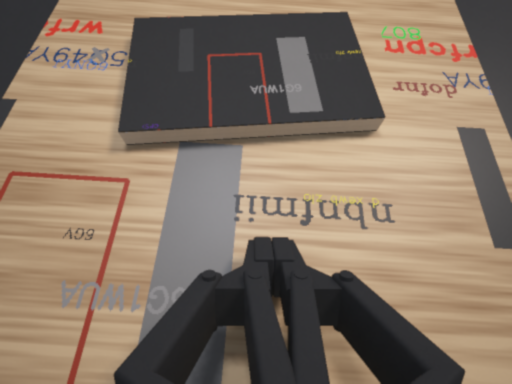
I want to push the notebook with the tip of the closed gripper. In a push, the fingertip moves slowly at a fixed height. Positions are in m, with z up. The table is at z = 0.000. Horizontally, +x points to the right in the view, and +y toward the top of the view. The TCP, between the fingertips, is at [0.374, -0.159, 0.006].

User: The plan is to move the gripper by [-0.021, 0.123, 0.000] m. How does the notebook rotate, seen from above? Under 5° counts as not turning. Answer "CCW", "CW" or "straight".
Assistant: CW

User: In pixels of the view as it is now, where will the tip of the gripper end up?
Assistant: [233, 58]
